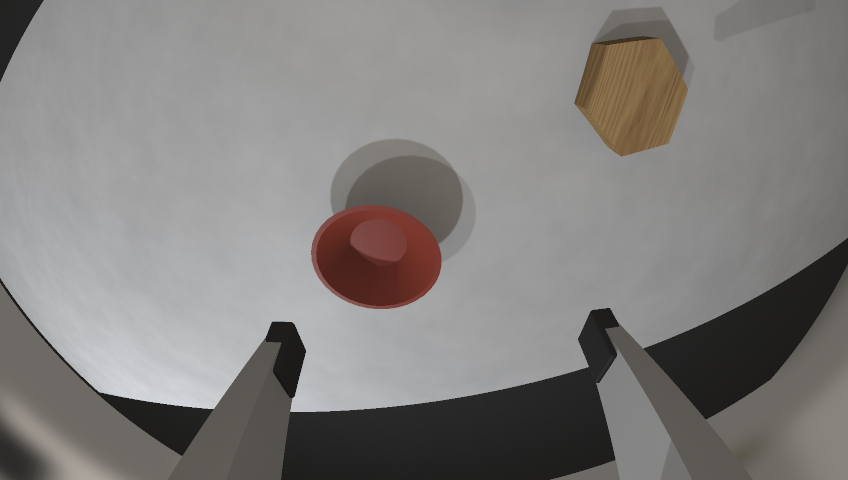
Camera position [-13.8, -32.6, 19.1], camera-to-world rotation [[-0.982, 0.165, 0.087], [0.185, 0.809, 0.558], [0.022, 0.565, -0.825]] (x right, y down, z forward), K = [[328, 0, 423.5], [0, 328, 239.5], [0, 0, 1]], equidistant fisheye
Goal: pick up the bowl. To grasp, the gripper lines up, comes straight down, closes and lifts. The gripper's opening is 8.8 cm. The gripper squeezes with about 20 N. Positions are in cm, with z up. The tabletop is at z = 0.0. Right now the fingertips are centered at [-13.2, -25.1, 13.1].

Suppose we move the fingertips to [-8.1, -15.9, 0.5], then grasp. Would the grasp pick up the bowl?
No
